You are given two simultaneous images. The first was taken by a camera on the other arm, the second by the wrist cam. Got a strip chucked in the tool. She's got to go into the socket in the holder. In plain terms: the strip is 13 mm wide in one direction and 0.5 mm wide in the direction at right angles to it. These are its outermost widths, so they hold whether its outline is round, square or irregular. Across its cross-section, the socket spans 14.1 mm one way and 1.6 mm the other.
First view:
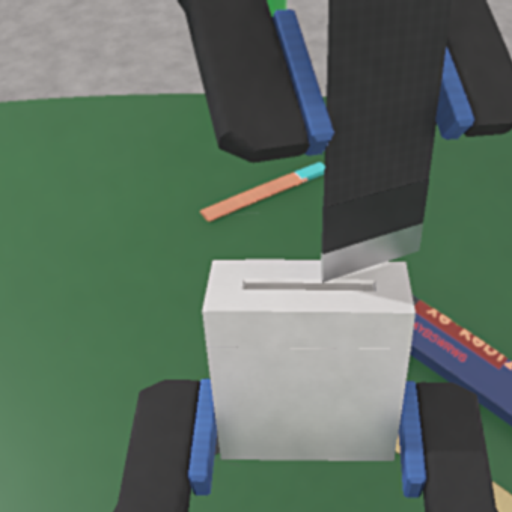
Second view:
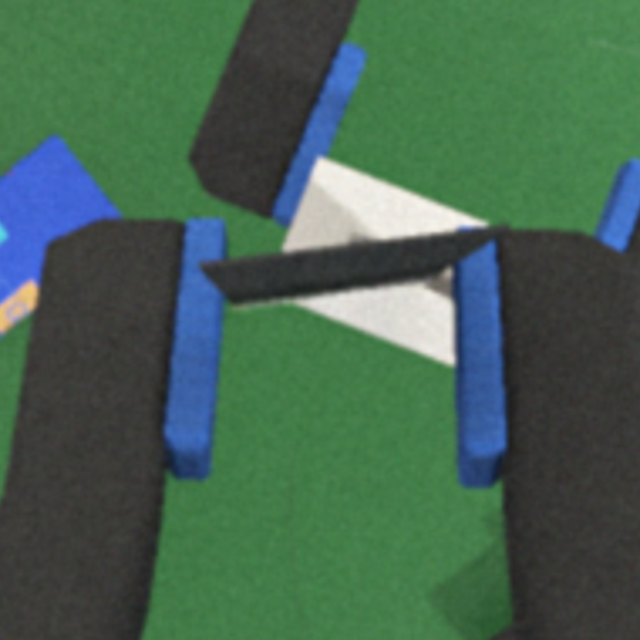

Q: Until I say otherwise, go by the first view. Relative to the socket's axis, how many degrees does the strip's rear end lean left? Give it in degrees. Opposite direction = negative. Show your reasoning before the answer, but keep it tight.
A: Tip at (371, 264)
30 mm back along its center line: (392, 10)
If it were straight, that would be at (388, 2)
The difference has a component of 3.4 px right
At about 11.08 px/mm, that's 3.4 / 11.08 = 0.3 mm
Its rear end leans asin(0.3 / 30) = 1° that way, so its tip points left
=> -1
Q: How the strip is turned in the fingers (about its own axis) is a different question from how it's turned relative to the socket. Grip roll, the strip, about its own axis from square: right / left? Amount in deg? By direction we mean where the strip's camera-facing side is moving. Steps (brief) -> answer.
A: Across its tip, its midline runs from (322, 281) to (417, 249)
Square in the fingers, that would run from (318, 276) to (421, 254)
So it's rolled about 9° right
=> 9° right
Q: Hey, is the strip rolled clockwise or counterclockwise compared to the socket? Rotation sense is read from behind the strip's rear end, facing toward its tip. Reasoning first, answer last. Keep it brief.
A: Across its tip, its midline runs from (322, 281) to (417, 249)
Matched to the socket, that would run from (315, 263) to (427, 266)
So it's rolled about 29° counterclockwise
=> counterclockwise
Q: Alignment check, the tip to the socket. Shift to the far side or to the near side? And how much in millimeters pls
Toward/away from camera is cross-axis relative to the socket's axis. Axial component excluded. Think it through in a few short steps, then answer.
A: Tip at (371, 264), socket at (309, 284)
Gap along the axis ≈ 0.5 mm
Pushed straight in, it lands at (371, 268)
Its miss has a component of 19.2 px to the far side
Scale that way ≈ 5.03 px/mm
Offset = 19.2 / 5.03 = 3.8 mm
=> 3.8 mm to the near side
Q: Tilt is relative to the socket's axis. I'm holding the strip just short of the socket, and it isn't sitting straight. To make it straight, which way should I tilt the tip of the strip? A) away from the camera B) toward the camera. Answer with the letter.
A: B
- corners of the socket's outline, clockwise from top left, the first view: (245, 280), (372, 281), (373, 289), (244, 288)
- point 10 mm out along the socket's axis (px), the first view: (309, 204)
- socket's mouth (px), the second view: (445, 285)
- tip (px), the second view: (329, 293)
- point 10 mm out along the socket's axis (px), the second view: (456, 291)
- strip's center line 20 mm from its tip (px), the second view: (339, 276)
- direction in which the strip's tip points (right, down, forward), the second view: [-0.05, 0.09, 0.99]
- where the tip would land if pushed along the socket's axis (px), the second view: (330, 293)
